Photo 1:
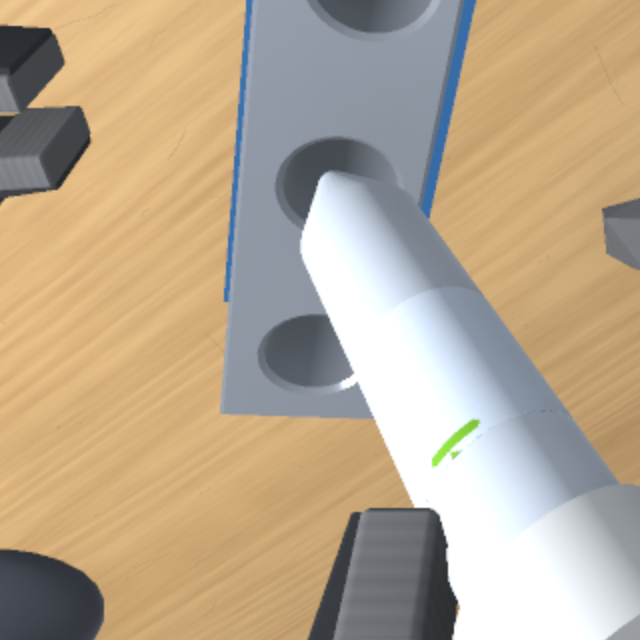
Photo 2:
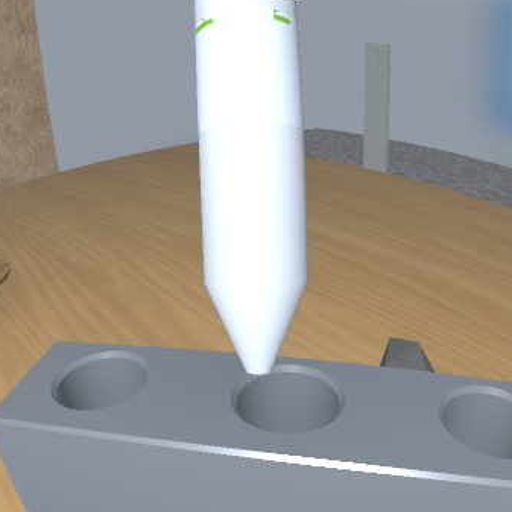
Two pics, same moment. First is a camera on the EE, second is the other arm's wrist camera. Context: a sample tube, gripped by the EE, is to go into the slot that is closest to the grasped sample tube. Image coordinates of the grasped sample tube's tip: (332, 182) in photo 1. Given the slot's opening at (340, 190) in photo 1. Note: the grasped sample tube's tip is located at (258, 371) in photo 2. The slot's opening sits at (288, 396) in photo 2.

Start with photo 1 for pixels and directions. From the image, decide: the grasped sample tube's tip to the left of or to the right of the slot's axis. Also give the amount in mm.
2.2 mm left
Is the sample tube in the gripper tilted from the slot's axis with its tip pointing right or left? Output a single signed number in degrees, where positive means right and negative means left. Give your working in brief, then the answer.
Tip at (332, 182)
50 mm back along its center line: (409, 313)
If it were straight, that would be at (305, 333)
The difference has a component of 100.1 px right
At about 5.75 px/mm, that's 100.1 / 5.75 = 17.4 mm
Its tail end leans asin(17.4 / 50) = 20° that way, so its tip points left
=> -20
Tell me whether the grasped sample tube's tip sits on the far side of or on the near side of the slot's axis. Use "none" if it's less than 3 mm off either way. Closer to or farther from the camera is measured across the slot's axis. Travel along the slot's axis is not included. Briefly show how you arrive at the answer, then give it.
Photo 1: tip at (332, 182), slot at (340, 190)
Photo 2: tip at (258, 371), slot at (288, 396)
Let g be the gap along the axis, d the offset away from photo 1's camera, and s the offset to the right in photo 1
s ≈ -2.2 mm
In photo 1 it looks -1.5 mm out along the axis: 0.54 g + 0.84 d + 0.01 s = -1.5
In photo 2 it looks 6.2 mm out along the axis: 0.8 g - 0.1 d + 0.59 s = 6.2
Solving: g = 8.5 mm, d = -7.2 mm
=> Near side
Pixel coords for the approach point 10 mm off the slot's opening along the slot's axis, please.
(337, 213)
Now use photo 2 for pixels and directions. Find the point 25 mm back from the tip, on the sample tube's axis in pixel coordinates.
(256, 272)
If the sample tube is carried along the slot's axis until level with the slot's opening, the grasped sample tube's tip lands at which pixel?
(259, 397)
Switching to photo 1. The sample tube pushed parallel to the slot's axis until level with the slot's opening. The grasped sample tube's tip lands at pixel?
(335, 164)
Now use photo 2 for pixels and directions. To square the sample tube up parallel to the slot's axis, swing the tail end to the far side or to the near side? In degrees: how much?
21° to the near side
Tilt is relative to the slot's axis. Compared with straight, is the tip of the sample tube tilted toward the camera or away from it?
The tip is tilted 21° toward the camera.
